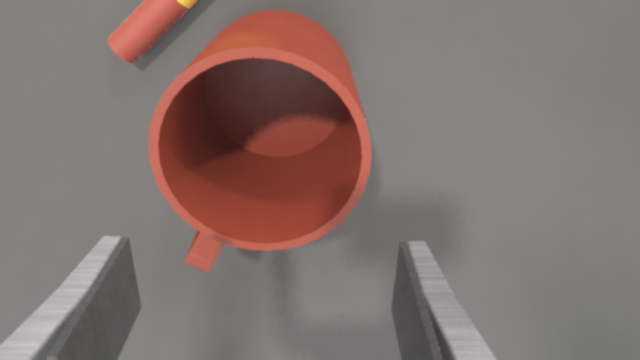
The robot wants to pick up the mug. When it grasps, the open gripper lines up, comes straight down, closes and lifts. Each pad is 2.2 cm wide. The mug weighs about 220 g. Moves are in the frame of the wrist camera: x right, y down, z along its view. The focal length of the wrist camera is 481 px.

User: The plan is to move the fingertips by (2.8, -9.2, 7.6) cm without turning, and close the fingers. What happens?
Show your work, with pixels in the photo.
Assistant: Open fingertips: (274, 10) and (432, 15)
Their height above the table: 4.3 cm
Way in: a finger hits the mug at (264, 58).
Answer: A finger hits the mug on the way in.
